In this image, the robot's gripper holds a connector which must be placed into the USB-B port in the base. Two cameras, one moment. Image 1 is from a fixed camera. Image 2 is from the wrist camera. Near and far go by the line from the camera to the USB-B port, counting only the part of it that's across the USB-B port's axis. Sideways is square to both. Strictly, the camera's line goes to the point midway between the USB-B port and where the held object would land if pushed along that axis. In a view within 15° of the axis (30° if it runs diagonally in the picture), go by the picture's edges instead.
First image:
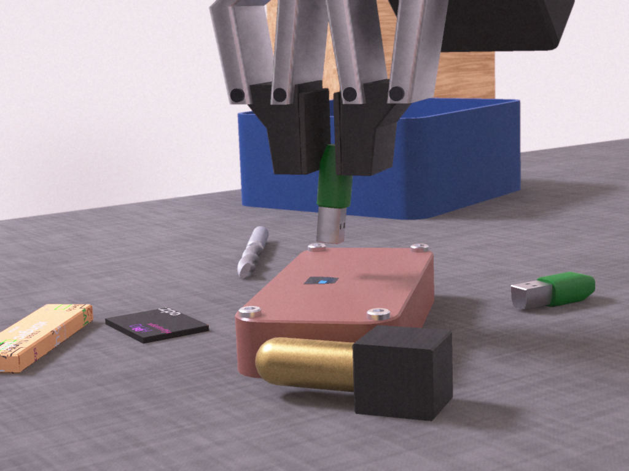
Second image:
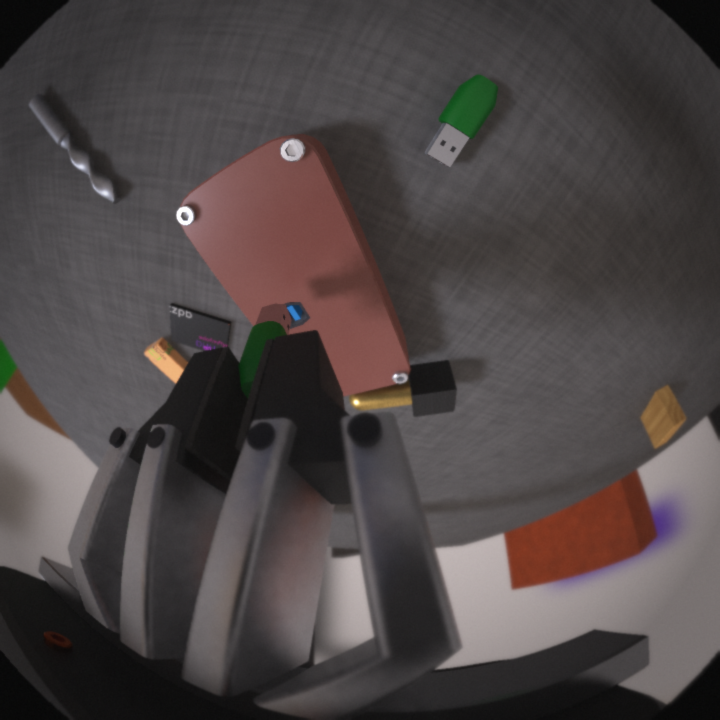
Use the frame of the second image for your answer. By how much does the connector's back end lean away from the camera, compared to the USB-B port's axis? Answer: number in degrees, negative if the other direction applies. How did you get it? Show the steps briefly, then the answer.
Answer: If it were straight, the connector would be seen about 40° from end-on
It's seen about 34° from end-on
Its back end leans 40 - 34 = 6° nearer to the camera, so its tip points further from the camera
So: -6

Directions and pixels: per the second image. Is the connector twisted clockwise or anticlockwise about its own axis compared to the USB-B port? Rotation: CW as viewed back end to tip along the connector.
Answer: Clockwise

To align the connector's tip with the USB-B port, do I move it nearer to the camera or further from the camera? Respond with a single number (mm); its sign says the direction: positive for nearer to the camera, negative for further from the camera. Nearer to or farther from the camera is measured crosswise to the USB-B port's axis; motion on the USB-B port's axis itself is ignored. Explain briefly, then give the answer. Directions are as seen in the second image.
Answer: The second image: tip at (277, 314), USB-B port at (293, 314)
The first image: tip at (330, 241), USB-B port at (321, 280)
Let g be the gap along the axis, d the offset away from the second image's camera, and s the offset to the right in the second image
s ≈ -5.0 mm
In the second image it looks 1.3 mm out along the axis: 0.63 g + 0.78 d + 0.03 s = 1.3
In the first image it looks 12.8 mm out along the axis: 0.97 g - 0.12 d - 0.19 s = 12.8
Solving: g = 11.3 mm, d = -7.3 mm
So: -7.3

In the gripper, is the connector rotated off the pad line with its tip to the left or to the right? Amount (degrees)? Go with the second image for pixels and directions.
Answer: 5 degrees left
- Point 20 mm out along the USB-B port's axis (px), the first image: (319, 220)
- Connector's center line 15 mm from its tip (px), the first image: (334, 196)
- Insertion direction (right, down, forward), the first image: [0.04, 0.98, 0.19]
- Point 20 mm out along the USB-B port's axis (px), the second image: (282, 354)
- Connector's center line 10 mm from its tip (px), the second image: (272, 333)
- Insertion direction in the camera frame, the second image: [0.00, -0.72, 0.69]
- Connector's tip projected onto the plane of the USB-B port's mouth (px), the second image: (284, 294)
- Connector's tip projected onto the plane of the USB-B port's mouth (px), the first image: (331, 274)

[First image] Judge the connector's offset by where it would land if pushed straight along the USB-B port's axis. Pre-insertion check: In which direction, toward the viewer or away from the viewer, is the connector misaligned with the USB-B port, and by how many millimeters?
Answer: Away from the viewer, 8.1 mm
